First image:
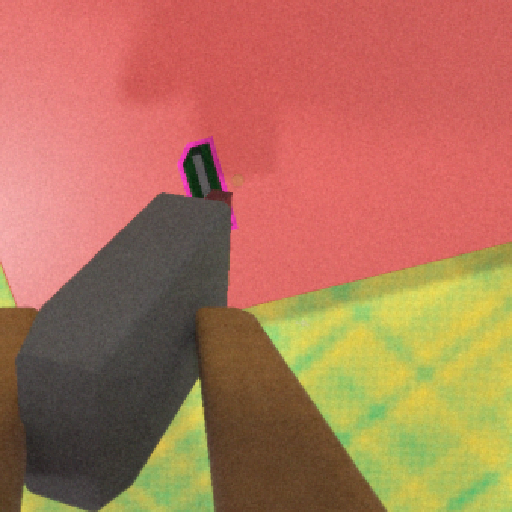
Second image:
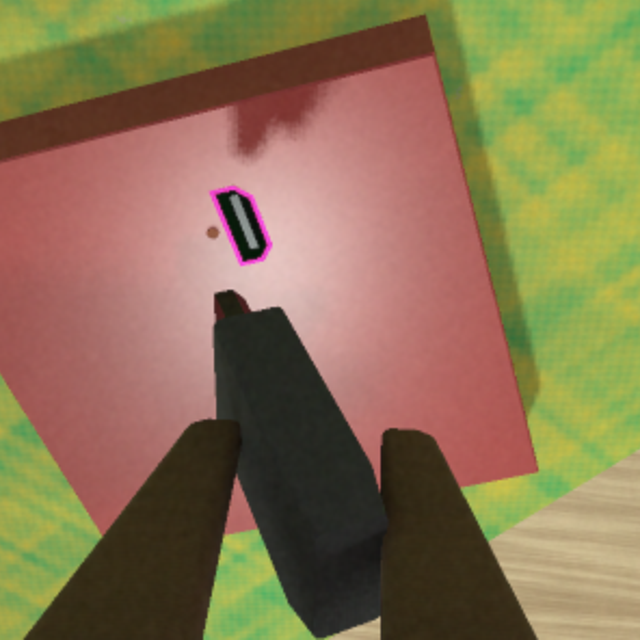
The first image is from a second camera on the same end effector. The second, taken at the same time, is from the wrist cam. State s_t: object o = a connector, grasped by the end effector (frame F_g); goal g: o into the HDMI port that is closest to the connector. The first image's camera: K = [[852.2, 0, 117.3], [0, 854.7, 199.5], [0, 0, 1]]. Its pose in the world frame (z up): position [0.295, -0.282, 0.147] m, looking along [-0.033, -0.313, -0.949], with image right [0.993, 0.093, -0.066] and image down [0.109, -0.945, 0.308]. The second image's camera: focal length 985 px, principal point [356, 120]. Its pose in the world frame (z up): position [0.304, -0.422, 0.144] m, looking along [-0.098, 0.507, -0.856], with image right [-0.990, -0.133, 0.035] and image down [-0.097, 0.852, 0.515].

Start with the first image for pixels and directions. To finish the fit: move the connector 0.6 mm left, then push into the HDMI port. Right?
No. Tilt the connector's rear end 21° right and 2° to the near side, pivoting on its leading end. Turn it 17° counterclockwise, as seen from its rear end. Then make that move, and push it straight in.
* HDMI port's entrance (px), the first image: [205, 188]
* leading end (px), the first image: [215, 237]
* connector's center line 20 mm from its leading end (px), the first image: [160, 305]
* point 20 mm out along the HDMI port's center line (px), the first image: [210, 230]
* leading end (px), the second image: [230, 328]
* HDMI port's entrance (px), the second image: [243, 225]
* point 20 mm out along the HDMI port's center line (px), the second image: [235, 307]
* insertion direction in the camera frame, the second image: [-0.03, -0.52, 0.86]
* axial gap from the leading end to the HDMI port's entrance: 23.9 mm
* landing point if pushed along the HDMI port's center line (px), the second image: [241, 227]
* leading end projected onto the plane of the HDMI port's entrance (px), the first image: [208, 185]
